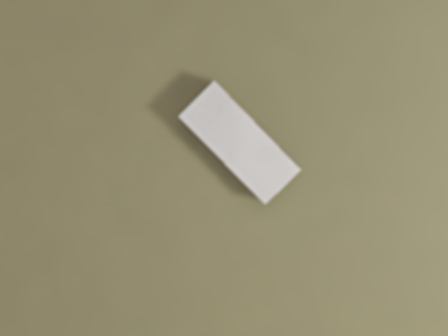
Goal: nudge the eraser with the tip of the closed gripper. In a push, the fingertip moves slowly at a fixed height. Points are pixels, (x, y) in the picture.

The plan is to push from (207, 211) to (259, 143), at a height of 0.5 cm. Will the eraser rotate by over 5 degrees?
Yes
